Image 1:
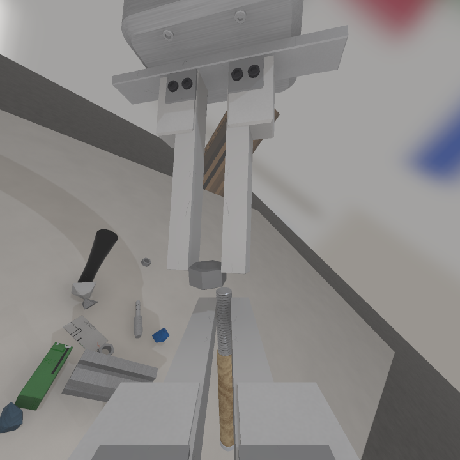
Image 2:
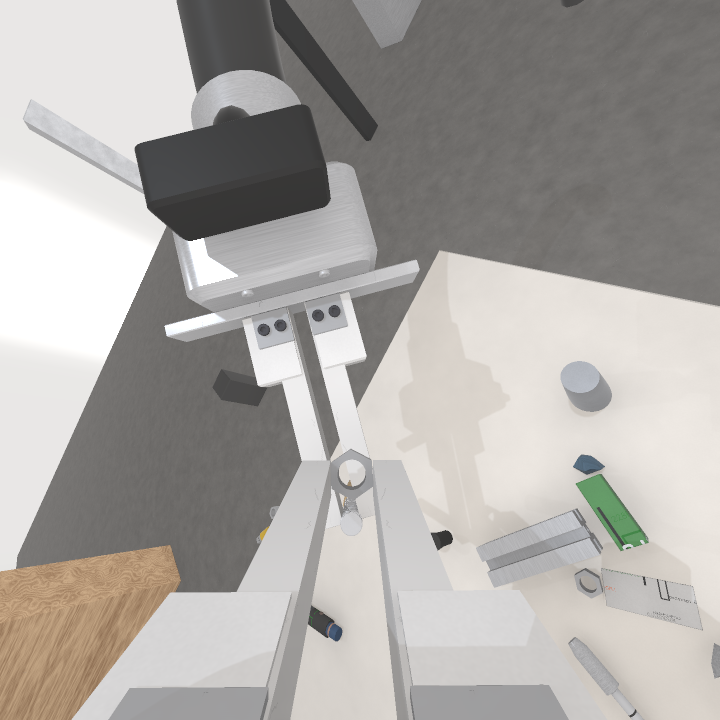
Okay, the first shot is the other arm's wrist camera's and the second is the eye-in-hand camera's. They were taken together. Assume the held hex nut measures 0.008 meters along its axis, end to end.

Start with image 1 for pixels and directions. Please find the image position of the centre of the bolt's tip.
(223, 290)

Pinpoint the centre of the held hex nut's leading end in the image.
(208, 282)

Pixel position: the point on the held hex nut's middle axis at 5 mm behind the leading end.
(208, 272)

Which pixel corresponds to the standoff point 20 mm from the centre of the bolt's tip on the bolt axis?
(222, 258)

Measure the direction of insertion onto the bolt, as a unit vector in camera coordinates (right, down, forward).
[0.03, 0.99, 0.13]

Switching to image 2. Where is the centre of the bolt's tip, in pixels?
(351, 524)

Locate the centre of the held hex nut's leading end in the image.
(352, 472)

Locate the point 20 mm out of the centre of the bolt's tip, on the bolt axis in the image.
(350, 538)

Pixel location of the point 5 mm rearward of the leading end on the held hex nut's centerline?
(351, 473)

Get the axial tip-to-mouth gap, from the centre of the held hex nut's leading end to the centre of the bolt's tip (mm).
14.5

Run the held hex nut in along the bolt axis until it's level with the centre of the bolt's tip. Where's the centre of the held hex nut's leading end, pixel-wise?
(352, 468)

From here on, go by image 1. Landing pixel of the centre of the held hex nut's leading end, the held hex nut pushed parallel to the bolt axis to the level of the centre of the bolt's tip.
(209, 310)

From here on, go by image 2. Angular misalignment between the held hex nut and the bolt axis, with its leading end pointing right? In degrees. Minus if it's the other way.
0.0

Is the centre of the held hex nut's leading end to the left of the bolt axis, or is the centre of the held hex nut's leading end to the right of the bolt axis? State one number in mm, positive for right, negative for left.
0.6

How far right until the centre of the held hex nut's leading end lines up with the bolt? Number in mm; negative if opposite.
-0.6

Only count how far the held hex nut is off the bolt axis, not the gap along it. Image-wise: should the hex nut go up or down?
Down

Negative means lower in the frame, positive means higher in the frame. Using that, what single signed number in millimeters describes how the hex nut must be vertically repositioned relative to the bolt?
-23.1 mm
